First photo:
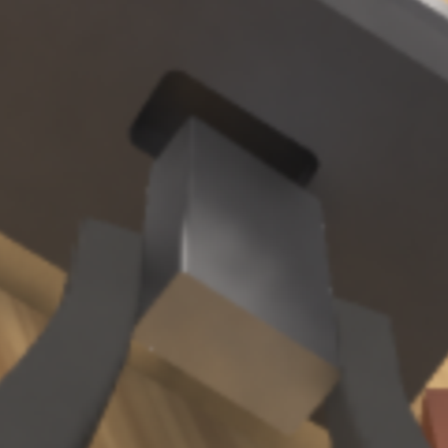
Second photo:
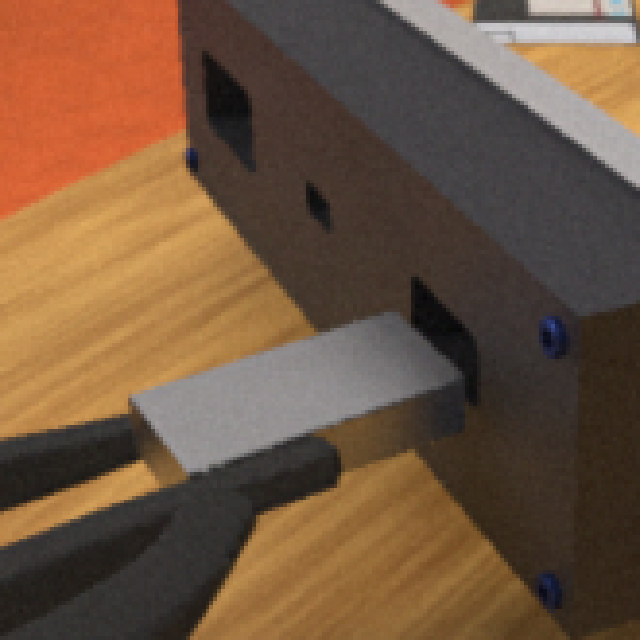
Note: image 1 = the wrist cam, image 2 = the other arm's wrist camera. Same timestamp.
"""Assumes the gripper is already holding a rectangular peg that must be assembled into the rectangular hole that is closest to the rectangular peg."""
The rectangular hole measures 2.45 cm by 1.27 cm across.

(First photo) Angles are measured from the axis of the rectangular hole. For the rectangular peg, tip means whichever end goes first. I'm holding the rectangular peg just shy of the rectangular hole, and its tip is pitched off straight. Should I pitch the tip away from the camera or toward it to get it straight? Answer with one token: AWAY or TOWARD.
AWAY
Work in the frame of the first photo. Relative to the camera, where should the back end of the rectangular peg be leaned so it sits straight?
Toward the camera
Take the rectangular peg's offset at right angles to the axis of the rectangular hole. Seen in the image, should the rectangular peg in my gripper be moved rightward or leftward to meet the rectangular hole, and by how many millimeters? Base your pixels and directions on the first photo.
Leftward, 3.0 mm
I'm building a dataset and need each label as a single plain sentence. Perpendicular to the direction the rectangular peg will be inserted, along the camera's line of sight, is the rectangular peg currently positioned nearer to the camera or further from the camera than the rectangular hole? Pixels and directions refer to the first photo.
It is positioned further from the camera.
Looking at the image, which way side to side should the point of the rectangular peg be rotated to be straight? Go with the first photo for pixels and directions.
Right
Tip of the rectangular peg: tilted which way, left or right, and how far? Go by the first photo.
6° to the left
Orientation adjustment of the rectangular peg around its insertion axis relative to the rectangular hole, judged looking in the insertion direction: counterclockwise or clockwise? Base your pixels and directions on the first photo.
counterclockwise
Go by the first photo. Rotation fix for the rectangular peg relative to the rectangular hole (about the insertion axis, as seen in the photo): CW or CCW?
CCW
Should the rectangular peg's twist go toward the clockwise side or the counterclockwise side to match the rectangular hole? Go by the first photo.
counterclockwise
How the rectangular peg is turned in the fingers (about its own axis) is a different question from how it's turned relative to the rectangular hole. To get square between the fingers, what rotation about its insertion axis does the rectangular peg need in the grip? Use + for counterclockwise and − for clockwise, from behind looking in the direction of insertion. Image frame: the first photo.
16°
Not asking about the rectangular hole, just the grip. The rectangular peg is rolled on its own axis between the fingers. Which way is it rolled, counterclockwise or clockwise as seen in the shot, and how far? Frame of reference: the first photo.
Clockwise, 16°
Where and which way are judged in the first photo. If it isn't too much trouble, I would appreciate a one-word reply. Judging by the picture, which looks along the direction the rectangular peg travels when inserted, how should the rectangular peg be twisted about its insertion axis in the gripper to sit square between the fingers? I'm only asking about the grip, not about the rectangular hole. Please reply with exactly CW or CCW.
CCW
